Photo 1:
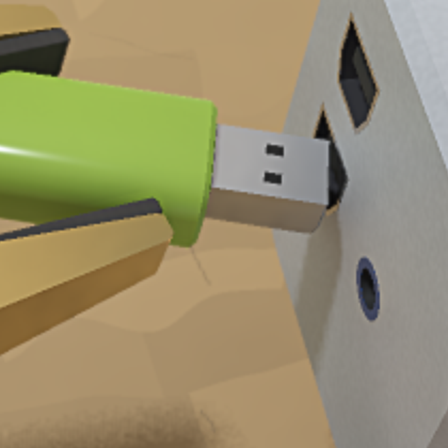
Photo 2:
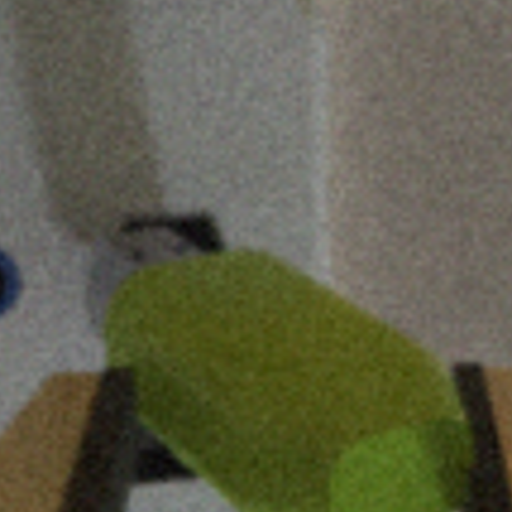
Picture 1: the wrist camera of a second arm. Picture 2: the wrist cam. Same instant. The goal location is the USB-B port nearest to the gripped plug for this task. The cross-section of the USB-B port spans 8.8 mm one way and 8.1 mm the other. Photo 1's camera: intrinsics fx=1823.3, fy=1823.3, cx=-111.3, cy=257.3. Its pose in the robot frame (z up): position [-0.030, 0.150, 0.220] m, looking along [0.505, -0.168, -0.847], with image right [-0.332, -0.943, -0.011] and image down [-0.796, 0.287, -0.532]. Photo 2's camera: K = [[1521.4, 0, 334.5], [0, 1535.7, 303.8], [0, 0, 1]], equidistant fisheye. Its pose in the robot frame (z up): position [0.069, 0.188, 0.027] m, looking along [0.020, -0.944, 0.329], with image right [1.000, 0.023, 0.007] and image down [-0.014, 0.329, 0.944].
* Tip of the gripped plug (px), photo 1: [321, 193]
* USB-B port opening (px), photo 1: [327, 165]
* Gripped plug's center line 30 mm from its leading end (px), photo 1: [33, 148]
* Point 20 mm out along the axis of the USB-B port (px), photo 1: [138, 188]
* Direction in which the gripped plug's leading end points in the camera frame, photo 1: [0.99, 0.16, -0.07]
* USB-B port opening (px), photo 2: [170, 268]
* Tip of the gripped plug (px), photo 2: [131, 275]
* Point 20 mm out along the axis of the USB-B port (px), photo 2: [205, 357]
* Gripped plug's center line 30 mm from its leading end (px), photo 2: [322, 422]
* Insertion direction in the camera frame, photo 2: [-0.22, -0.32, 0.92]
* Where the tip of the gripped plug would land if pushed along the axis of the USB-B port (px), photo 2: [130, 269]
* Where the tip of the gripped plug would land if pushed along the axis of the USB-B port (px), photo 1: [335, 191]

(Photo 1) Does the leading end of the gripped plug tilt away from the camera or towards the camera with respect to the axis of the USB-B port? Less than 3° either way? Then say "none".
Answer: Towards

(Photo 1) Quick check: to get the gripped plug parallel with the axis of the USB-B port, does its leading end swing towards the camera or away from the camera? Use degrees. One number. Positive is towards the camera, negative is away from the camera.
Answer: -8

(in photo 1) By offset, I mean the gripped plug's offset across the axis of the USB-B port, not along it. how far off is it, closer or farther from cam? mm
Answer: closer, 1.6 mm

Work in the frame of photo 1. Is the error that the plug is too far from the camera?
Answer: No

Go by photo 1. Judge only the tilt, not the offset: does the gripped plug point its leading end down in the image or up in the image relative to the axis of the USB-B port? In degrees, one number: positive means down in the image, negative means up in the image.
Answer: +16

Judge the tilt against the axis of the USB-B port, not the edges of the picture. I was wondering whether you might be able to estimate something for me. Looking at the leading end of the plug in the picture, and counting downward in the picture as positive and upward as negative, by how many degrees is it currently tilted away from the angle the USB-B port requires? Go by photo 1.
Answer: +16°

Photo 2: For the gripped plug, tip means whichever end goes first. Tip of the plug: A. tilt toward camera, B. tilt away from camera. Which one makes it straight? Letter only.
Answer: B

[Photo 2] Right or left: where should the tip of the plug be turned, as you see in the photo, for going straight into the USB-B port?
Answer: right

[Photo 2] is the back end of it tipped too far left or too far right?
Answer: right
